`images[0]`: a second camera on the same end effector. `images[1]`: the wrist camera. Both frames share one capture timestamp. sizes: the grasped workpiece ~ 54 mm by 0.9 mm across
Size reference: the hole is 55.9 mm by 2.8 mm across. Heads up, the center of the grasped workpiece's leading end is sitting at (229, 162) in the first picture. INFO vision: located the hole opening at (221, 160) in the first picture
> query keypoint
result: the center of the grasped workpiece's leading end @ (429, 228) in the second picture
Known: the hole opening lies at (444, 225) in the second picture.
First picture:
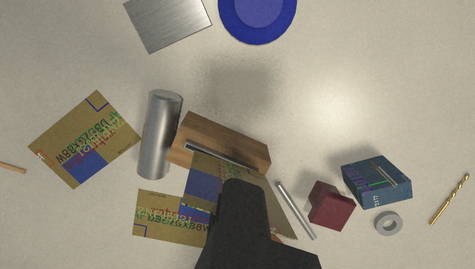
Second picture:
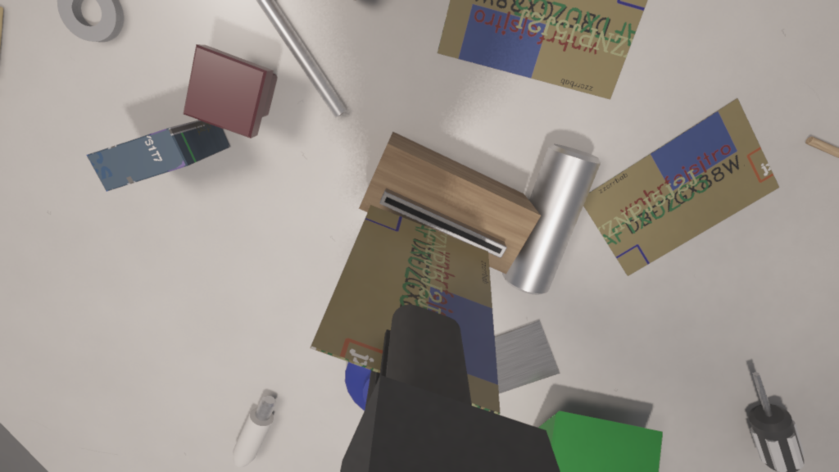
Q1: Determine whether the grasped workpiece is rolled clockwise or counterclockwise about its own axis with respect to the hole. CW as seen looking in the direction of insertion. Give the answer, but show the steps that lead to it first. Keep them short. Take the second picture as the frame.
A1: Across its tip, its midline runs from (373, 206) to (484, 250)
Matched to the hole, that would run from (374, 203) to (483, 253)
So it's rolled about 3° counterclockwise
Answer: Counterclockwise

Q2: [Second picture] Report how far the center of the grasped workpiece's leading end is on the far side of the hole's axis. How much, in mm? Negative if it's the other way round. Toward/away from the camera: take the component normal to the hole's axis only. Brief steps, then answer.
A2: The second picture: tip at (429, 228), hole at (444, 225)
The first picture: tip at (229, 162), hole at (221, 160)
Let g be the gap along the axis, d the offset away from the second picture's camera, and s the offset to the right in the second picture
s ≈ -6.3 mm
In the second picture it looks 0.4 mm out along the axis: 0.33 g + 0.94 d + 0.04 s = 0.4
In the first picture it looks 1.0 mm out along the axis: 0.44 g - 0.88 d + 0.2 s = 1.0
Solving: g = 3.8 mm, d = -0.7 mm
Answer: -0.7

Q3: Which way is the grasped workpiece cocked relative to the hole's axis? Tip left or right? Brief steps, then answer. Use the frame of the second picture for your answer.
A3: Tip at (429, 228)
50 mm back along its center line: (419, 299)
If it were straight, that would be at (432, 280)
The difference has a component of 14.8 px left
At about 3.05 px/mm, that's 14.8 / 3.05 = 4.9 mm
Its back end leans asin(4.9 / 50) = 6° that way, so its tip points right
Answer: Right

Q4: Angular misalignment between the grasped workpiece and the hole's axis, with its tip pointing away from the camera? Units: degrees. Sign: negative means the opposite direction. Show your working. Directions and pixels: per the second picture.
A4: Tip at (429, 228)
50 mm back along its center line: (419, 299)
If it were straight, that would be at (432, 280)
The difference has a component of 19.5 px away from the camera
At about 2.74 px/mm, that's 19.5 / 2.74 = 7.1 mm
Its back end leans asin(7.1 / 50) = 8° that way, so its tip points toward the camera
Answer: -8
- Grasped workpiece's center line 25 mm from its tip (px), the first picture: (232, 174)
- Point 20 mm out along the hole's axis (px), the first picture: (219, 173)
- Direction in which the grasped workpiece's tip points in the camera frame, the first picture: [-0.09, -0.21, 0.97]
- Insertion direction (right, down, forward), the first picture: [-0.01, -0.35, 0.94]
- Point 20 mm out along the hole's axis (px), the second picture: (446, 242)
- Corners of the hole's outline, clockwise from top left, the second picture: (386, 196), (502, 249), (499, 254), (383, 202)
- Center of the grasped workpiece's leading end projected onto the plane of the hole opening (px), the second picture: (429, 225)
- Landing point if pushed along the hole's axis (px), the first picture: (230, 160)

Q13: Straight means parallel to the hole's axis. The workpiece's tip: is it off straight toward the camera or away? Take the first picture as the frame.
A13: Away, by 9°.

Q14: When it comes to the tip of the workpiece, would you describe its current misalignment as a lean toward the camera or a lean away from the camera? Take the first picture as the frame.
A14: Away
